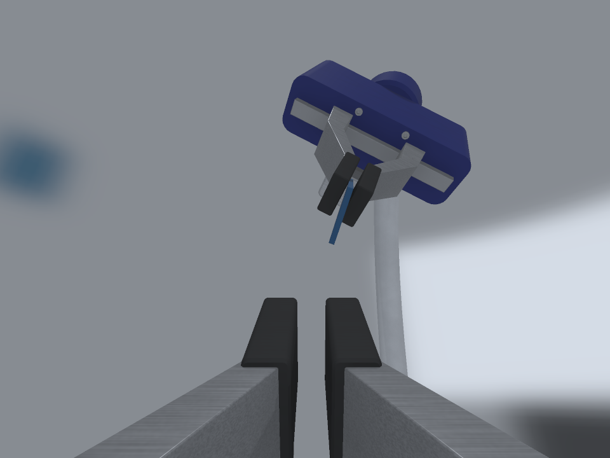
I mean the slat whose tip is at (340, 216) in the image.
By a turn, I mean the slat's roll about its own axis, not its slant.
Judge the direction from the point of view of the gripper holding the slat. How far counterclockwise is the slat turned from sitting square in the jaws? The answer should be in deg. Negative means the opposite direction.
-9

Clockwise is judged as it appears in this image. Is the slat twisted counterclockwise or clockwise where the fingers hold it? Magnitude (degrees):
9° counterclockwise
